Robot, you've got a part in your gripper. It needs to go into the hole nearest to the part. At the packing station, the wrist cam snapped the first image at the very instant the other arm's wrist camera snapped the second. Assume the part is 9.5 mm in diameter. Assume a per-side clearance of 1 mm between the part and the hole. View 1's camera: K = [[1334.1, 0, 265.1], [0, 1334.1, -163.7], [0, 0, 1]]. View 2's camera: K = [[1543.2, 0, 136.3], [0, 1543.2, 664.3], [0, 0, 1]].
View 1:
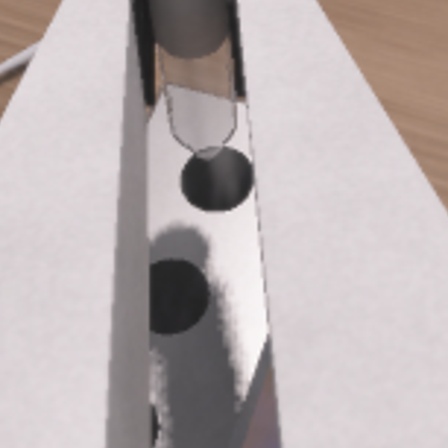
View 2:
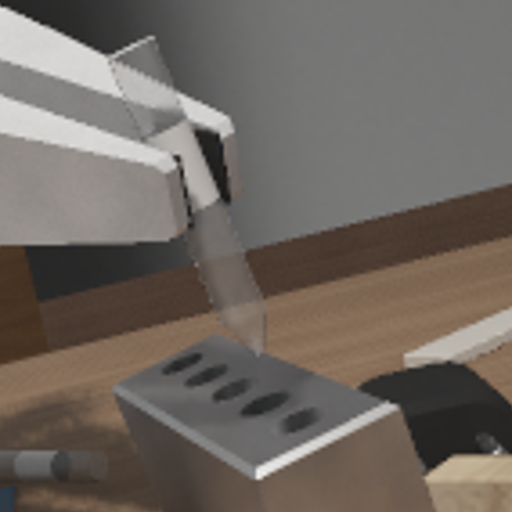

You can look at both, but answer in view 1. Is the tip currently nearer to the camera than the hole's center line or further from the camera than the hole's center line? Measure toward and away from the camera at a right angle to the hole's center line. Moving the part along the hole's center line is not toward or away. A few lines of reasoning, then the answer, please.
View 1: tip at [207, 152], hole at [217, 178]
View 2: tip at [258, 352], hole at [298, 420]
Let g be the gap along the axis, d the offset away from view 1's camera, and s the offset to the right in view 1
s ≈ -0.8 mm
In view 1 it looks 3.8 mm out along the axis: 0.51 g + 0.86 d = 3.8
In view 2 it looks 15.6 mm out along the axis: 0.95 g - 0.22 d - 0.22 s = 15.6
Solving: g = 15.2 mm, d = -4.6 mm
=> Nearer
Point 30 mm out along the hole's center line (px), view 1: [199, 65]
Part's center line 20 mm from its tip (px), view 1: [197, 75]
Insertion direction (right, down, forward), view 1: [0.06, 0.70, 0.71]
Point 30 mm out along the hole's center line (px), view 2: [246, 281]
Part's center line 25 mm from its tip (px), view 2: [209, 235]
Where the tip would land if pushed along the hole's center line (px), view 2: [284, 420]
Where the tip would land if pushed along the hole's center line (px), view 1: [216, 206]
